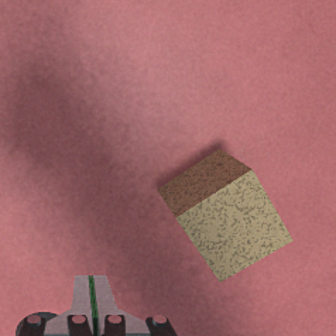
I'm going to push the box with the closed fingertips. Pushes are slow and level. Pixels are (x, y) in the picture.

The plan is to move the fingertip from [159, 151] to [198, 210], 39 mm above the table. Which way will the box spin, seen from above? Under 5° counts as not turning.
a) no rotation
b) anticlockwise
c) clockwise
b
